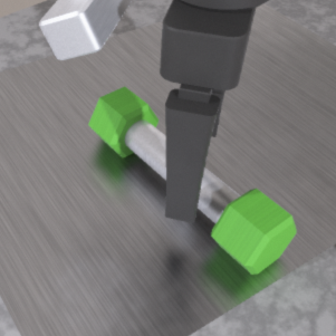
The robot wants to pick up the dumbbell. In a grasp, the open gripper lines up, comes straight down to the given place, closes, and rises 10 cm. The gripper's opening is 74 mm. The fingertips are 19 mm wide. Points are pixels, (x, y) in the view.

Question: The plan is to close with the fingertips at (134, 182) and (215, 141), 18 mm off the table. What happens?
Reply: It's held firmly, and lifts cleanly.
